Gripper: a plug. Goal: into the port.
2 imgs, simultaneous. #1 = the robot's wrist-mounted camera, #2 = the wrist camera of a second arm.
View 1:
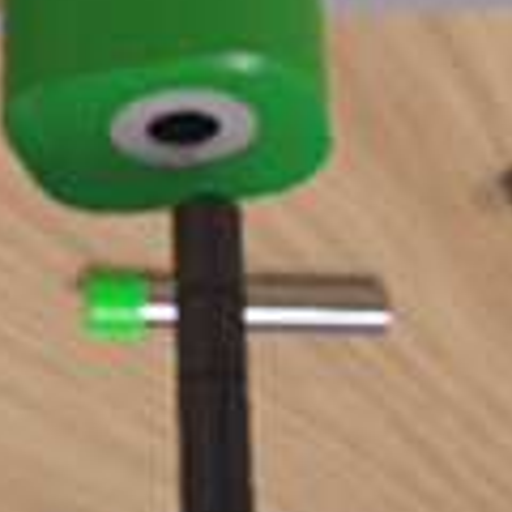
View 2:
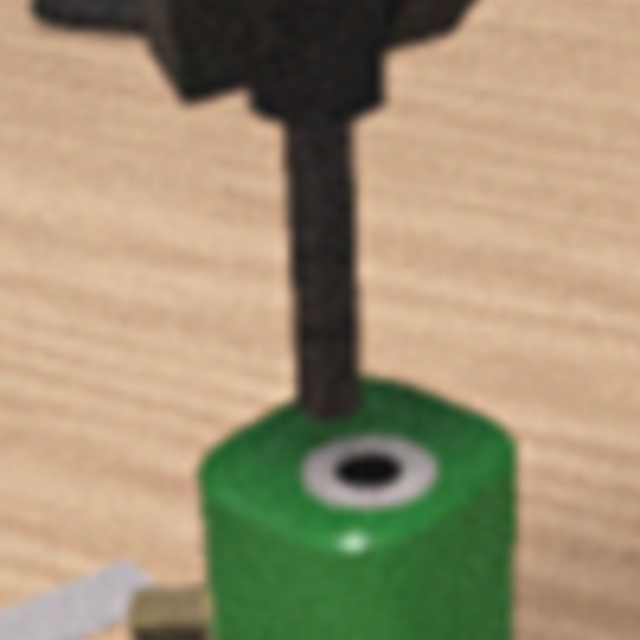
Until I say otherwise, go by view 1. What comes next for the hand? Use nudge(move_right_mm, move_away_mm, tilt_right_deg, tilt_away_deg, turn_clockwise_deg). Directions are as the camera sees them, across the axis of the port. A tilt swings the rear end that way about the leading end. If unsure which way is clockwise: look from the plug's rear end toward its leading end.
nudge(-1.8, -3.5, 0, 0, 0)
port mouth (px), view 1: (183, 128)
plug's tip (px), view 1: (205, 203)
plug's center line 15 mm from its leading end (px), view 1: (211, 362)
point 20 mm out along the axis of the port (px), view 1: (189, 341)
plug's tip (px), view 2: (329, 411)
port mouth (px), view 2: (369, 471)
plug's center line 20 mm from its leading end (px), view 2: (321, 210)
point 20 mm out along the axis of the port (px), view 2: (363, 277)
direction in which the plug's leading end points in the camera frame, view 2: [0.04, 0.77, 0.64]
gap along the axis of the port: 0.0056 m
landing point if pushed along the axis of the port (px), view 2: (332, 463)
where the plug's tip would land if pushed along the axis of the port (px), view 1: (203, 146)
